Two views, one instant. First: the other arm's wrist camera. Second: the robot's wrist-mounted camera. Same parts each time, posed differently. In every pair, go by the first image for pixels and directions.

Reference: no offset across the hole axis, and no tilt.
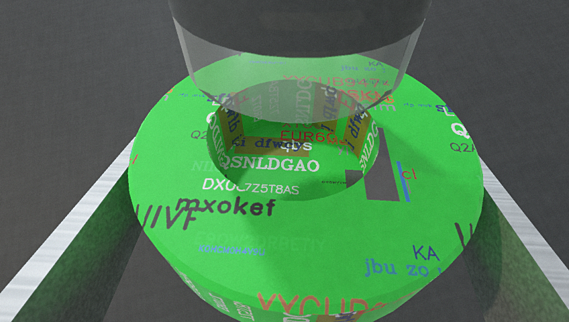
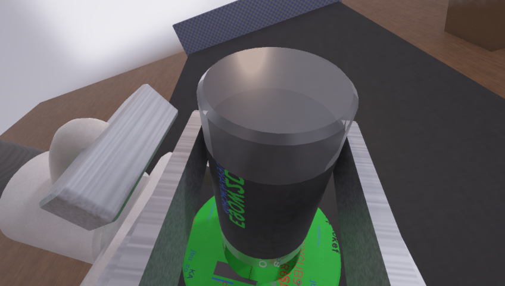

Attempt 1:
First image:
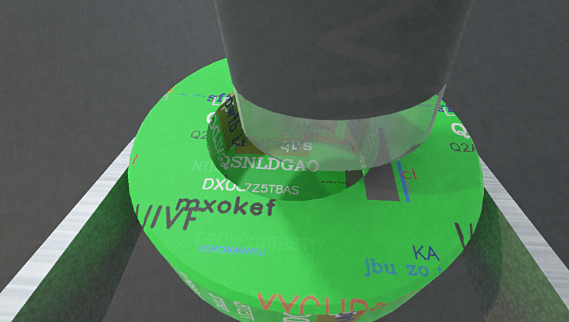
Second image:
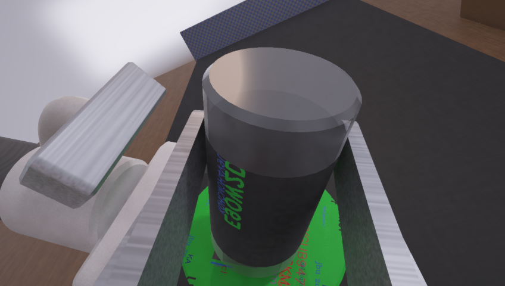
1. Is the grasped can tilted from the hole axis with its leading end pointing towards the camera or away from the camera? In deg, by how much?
towards, 7 degrees

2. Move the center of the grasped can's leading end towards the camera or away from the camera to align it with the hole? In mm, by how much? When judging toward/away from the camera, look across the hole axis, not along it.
away, 1.0 mm

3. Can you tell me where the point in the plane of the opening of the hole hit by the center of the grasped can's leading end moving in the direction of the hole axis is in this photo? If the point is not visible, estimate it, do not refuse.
(328, 134)

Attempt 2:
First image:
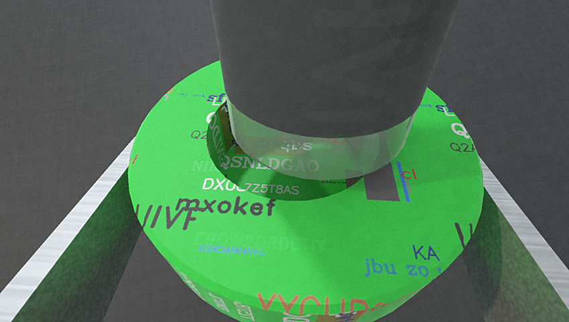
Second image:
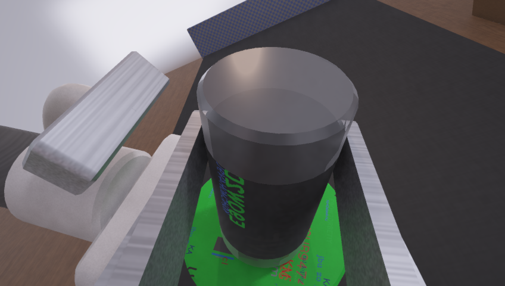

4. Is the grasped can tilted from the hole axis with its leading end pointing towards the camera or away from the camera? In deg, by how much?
towards, 5 degrees

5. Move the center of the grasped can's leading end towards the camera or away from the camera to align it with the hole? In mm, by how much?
towards, 0.9 mm

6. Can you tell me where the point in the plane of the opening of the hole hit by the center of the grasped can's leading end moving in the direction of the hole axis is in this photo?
(315, 128)

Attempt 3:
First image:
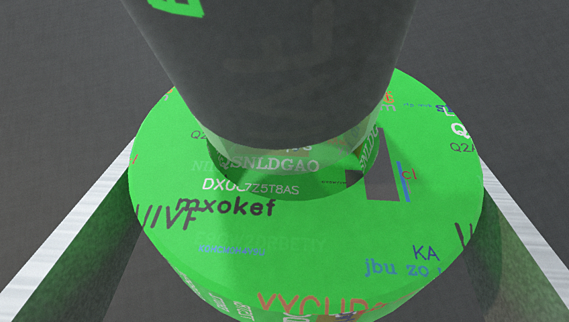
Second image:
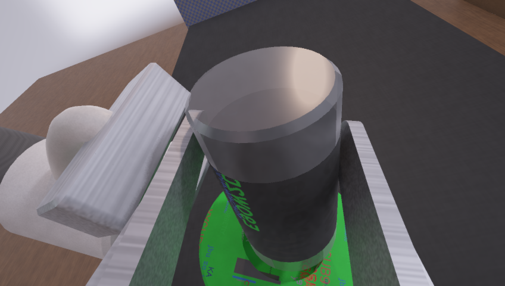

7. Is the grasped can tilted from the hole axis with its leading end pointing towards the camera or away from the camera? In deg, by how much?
away, 14 degrees

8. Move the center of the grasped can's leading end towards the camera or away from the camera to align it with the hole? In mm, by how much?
towards, 2.5 mm

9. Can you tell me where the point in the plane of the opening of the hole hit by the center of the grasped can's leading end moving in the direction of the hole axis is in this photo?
(287, 122)

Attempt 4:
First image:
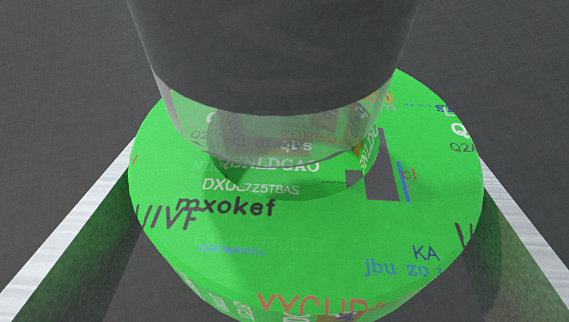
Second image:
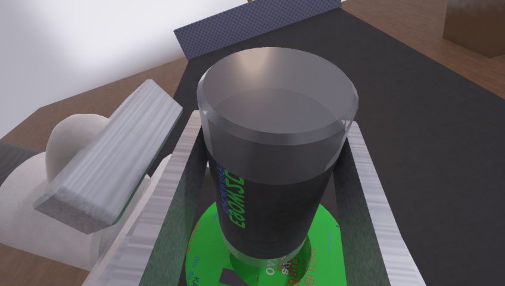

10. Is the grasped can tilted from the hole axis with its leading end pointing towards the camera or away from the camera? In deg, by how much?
0 degrees

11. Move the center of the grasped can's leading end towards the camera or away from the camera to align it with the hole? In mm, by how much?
away, 5.2 mm

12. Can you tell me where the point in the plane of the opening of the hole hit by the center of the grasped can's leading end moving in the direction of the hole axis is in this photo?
(275, 141)
